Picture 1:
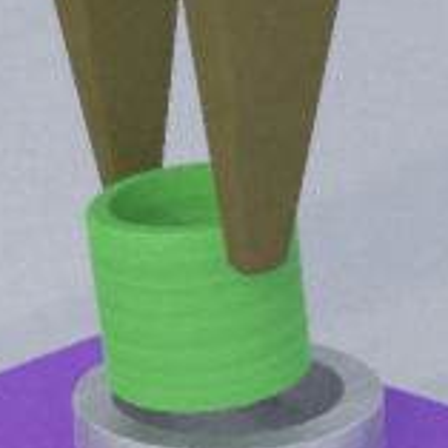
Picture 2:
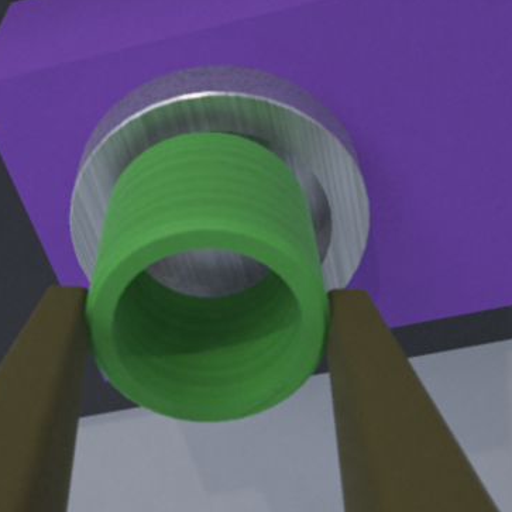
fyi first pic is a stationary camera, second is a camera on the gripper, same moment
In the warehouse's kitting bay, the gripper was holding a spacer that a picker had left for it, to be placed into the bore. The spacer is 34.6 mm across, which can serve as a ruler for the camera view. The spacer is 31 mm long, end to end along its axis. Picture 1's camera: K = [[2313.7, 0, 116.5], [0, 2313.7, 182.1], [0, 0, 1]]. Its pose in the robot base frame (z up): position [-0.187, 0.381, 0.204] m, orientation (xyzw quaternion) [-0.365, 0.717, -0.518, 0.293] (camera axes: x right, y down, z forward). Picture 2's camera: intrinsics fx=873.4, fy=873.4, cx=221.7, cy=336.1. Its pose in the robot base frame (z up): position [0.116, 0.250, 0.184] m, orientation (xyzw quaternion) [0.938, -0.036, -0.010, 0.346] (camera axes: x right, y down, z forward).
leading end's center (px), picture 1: (209, 366)
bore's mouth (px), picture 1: (227, 389)
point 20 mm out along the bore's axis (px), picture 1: (224, 278)
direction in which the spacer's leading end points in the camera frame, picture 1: [0.13, 0.93, 0.33]
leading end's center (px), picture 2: (208, 229)
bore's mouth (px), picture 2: (219, 233)
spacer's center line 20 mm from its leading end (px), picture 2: (208, 292)
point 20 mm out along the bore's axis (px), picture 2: (220, 303)
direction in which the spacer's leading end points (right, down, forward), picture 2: [-0.01, -0.57, 0.82]
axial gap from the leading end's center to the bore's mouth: 5.9 mm
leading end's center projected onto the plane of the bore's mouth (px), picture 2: (208, 210)
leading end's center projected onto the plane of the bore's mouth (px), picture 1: (210, 399)

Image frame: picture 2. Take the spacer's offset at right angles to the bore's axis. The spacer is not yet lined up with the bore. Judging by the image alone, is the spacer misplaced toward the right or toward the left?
Toward the left

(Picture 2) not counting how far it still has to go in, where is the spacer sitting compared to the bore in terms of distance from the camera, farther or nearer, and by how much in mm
nearer, 4.7 mm

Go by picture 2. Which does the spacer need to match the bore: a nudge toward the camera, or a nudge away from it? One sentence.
It needs a nudge away from the camera.

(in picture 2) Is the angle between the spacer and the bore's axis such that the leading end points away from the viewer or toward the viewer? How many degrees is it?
6° away

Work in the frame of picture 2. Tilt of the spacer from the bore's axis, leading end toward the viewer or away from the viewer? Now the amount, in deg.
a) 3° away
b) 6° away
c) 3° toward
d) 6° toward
b

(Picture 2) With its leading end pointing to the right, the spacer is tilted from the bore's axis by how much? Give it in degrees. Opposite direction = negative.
0

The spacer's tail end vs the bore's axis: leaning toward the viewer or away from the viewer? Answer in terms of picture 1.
toward

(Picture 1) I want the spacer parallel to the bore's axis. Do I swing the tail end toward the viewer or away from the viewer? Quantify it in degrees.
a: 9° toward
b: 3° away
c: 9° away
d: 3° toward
b
